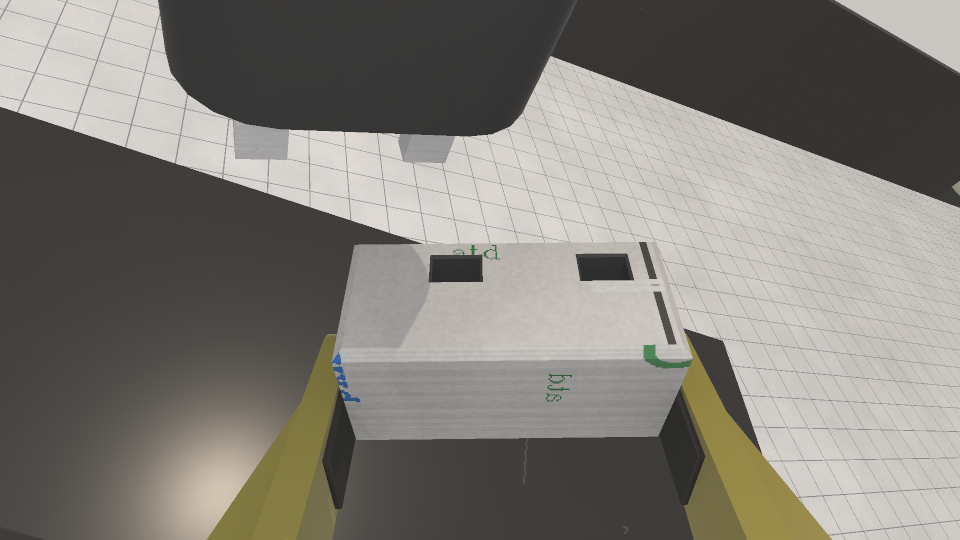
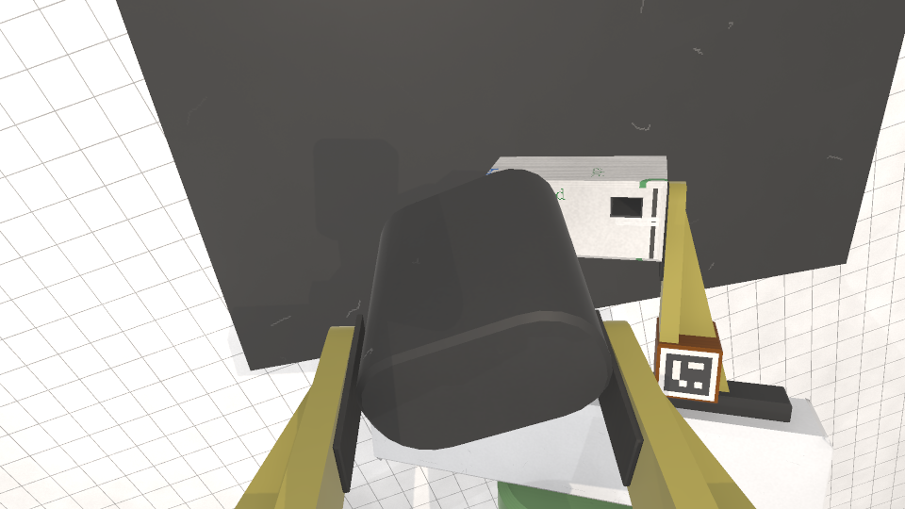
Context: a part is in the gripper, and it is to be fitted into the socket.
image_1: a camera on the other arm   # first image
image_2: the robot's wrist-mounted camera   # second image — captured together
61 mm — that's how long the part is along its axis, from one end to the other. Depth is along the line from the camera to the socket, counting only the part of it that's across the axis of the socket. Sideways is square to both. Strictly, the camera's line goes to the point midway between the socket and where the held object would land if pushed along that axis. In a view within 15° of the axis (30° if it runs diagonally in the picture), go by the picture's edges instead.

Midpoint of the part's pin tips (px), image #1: (344, 152)
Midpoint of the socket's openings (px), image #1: (530, 267)
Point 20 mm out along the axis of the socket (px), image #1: (539, 155)
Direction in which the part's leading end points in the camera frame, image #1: [-0.31, 0.53, 0.79]
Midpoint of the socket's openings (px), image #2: (582, 206)
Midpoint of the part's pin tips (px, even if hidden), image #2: (467, 196)
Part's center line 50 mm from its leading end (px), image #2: (478, 340)
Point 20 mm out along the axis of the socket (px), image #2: (572, 238)
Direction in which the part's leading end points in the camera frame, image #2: [-0.02, -0.58, 0.81]
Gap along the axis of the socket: 15.1 mm
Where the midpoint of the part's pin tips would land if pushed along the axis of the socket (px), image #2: (484, 176)
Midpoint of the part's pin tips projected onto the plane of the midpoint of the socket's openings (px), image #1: (361, 232)

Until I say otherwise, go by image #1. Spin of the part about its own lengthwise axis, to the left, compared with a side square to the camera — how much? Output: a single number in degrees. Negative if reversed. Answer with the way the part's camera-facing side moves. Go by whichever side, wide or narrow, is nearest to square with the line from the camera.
-15

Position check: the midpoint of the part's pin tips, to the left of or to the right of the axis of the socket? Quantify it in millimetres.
Left, 25.4 mm

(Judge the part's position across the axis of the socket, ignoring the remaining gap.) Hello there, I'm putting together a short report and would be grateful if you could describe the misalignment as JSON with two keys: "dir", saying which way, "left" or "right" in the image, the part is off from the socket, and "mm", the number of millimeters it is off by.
{"dir": "left", "mm": 25.4}

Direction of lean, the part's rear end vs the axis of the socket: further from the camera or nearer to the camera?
Nearer

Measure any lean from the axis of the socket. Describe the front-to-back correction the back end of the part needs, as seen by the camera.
Leaning away from the camera

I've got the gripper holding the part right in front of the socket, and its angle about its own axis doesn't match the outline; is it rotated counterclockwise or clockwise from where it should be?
It's rotated 16° counterclockwise from where it should be.

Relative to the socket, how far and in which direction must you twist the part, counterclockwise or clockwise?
Twist it 16° clockwise.

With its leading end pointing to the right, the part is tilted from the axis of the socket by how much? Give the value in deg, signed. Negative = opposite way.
-17

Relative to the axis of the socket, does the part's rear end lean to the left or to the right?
Right

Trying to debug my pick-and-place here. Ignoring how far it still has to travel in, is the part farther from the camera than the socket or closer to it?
Farther

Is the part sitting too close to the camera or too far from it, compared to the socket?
Too far

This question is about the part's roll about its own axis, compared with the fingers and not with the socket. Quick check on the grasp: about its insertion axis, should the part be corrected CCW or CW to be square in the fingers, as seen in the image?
CW

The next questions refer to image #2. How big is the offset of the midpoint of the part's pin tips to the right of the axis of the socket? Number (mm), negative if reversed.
-26.7

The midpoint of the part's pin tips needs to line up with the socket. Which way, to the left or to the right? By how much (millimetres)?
Right, 26.7 mm
